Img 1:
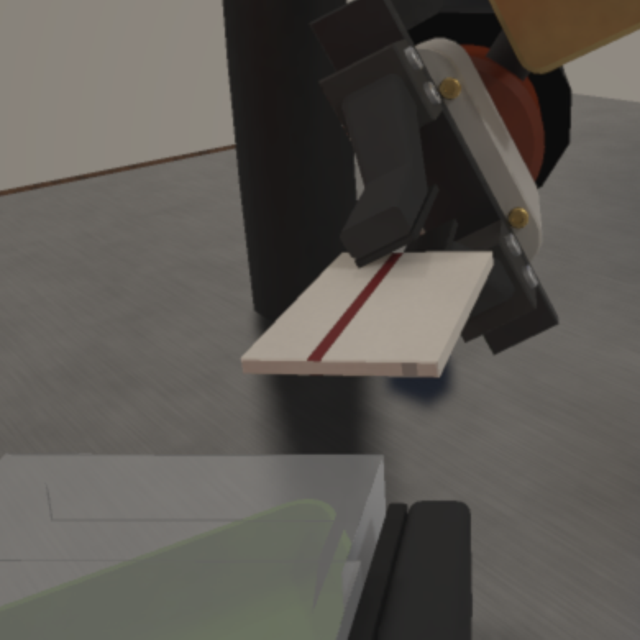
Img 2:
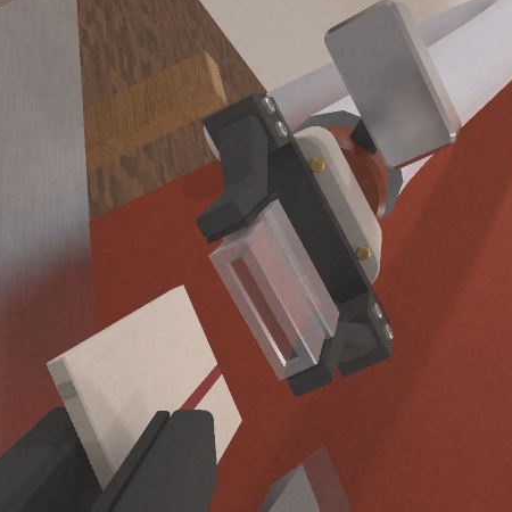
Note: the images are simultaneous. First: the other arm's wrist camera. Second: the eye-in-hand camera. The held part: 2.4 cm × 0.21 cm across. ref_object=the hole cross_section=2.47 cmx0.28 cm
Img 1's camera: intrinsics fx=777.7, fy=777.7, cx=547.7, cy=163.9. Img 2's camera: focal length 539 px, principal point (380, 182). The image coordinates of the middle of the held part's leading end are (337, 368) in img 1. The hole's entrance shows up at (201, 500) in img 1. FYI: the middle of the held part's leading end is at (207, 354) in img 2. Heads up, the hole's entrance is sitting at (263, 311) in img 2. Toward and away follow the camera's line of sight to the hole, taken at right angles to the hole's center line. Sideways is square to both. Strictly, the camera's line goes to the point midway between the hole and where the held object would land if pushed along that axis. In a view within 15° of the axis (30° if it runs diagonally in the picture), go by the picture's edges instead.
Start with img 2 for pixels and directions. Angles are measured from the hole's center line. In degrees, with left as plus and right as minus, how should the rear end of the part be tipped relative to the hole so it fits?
-4.2°

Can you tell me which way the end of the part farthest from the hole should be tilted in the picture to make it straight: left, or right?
Right

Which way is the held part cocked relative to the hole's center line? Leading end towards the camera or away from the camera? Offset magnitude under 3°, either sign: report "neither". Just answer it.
Away

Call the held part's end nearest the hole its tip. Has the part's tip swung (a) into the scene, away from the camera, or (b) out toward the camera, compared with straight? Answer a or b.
a

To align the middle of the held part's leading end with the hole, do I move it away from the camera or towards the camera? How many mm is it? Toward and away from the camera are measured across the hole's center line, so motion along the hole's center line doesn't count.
Away, 1.8 mm

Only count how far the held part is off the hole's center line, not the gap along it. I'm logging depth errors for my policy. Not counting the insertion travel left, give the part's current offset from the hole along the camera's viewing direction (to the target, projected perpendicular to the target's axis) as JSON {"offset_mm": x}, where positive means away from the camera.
{"offset_mm": -1.8}

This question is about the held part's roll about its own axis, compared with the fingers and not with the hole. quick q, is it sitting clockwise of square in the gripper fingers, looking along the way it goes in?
no

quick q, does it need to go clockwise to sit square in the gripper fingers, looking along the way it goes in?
yes

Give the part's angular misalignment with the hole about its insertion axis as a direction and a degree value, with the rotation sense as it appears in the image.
clockwise 3.4 deg

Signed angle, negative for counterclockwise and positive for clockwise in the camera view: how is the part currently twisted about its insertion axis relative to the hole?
3.4°
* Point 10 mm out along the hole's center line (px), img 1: (246, 434)
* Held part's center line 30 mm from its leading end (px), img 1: (413, 263)
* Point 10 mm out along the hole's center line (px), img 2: (251, 333)
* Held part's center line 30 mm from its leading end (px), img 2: (111, 456)
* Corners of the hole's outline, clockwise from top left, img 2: (228, 263), (240, 258), (296, 358), (285, 363)
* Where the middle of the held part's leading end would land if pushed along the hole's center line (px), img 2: (248, 294)
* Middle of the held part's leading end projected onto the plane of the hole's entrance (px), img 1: (259, 510)
